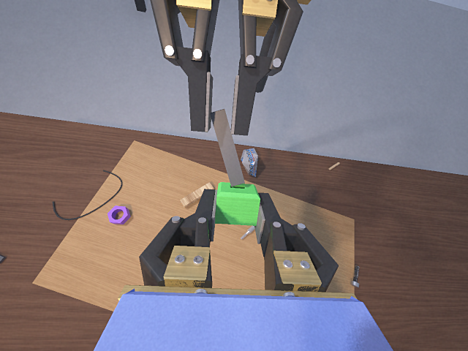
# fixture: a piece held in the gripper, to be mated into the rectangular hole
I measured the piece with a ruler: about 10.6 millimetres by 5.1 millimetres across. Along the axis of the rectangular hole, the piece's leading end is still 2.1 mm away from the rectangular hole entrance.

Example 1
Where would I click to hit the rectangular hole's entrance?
(237, 186)
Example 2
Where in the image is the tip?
(238, 184)
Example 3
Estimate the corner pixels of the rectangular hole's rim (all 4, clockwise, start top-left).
(230, 184), (244, 185), (245, 188), (230, 187)
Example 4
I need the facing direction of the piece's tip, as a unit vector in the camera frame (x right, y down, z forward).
[0.27, 0.94, 0.23]
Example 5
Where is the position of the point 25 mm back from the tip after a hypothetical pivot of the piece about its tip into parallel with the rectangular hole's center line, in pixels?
(241, 151)
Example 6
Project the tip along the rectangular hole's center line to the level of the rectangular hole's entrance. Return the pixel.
(237, 186)
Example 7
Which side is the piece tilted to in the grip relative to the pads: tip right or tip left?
Right
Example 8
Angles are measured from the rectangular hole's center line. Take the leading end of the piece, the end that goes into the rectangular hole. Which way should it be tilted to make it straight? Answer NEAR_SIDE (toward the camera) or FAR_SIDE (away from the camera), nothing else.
FAR_SIDE
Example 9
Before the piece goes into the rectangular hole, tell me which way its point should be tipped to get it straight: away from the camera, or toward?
Away
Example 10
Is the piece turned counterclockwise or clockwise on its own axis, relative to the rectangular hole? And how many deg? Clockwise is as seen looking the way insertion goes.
Can't tell exactly from this view: probably between 20.0° clockwise and 14.0° counterclockwise. I'd look again from closer, or from another side.
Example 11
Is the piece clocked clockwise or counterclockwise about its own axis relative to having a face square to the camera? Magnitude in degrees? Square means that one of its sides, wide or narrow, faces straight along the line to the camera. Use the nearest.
Hard to tell from this view: probably between 9.0° clockwise and 25.0° counterclockwise. A closer look or another angle would help.
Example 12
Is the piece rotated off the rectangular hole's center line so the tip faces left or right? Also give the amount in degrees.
20.9° right
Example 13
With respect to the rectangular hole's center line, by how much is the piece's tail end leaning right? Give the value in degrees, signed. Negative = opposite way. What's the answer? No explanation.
-20.9
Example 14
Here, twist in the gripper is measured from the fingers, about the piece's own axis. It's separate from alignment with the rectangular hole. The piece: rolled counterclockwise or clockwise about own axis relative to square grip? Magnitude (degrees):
Unclear from this view: somewhere between 15.0° clockwise and 19.0° counterclockwise. I'd look again from closer, or from another side.
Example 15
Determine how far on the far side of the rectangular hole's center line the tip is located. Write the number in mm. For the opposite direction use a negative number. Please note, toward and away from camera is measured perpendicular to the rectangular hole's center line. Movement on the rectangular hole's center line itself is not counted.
0
